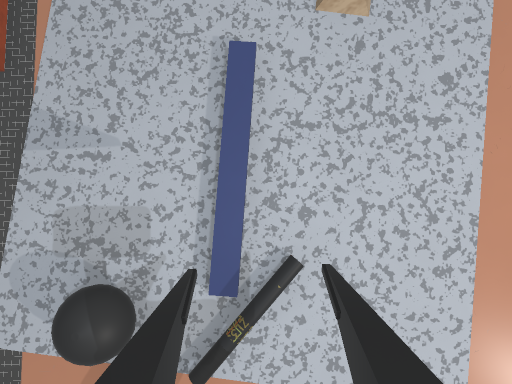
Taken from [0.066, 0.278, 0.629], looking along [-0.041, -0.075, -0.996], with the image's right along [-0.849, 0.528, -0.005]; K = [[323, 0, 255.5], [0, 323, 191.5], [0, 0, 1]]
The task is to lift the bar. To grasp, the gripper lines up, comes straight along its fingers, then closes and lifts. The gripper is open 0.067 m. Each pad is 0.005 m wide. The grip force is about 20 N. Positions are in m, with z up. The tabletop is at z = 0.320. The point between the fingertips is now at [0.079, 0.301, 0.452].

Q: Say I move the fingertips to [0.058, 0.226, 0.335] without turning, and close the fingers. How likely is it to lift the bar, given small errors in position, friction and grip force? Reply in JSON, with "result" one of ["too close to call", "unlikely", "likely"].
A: {"result": "too close to call"}

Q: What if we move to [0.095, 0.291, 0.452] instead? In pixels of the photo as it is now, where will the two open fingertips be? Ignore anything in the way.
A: [163, 271] and [287, 267]

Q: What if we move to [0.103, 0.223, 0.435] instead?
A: [102, 176] and [213, 172]

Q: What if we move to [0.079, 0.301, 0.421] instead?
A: [206, 263] and [312, 260]

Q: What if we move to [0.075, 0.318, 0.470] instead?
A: [215, 303] and [354, 298]

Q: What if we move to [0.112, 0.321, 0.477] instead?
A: [148, 357] and [296, 352]

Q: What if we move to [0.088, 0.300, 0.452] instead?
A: [182, 280] and [306, 276]

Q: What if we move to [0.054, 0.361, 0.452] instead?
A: [296, 345] and [423, 340]

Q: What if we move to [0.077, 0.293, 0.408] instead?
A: [205, 249] and [304, 245]
